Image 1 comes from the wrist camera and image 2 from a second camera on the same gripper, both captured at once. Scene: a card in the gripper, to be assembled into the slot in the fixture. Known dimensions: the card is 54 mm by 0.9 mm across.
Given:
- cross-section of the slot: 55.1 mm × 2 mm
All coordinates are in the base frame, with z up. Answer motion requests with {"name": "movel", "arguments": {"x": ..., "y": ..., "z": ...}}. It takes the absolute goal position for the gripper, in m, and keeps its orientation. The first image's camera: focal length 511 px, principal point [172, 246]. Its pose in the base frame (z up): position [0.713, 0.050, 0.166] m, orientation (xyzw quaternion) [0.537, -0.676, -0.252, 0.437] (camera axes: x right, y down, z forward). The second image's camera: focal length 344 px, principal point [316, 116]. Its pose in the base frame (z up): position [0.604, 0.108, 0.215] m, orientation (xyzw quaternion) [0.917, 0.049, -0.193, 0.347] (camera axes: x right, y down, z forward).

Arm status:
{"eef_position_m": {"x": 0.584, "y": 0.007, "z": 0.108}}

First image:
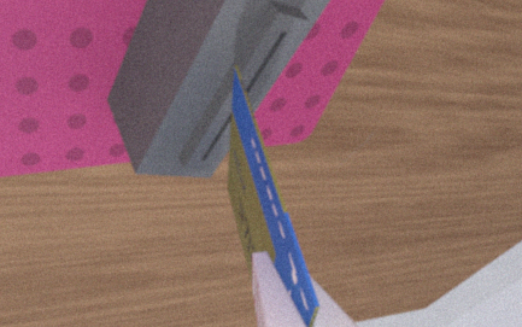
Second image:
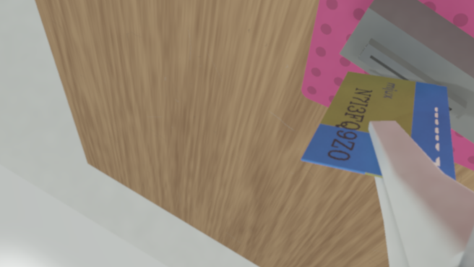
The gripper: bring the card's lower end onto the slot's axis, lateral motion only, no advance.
{"name": "movel", "arguments": {"x": 0.592, "y": 0.003, "z": 0.108}}
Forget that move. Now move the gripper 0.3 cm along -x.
{"name": "movel", "arguments": {"x": 0.581, "y": 0.007, "z": 0.108}}
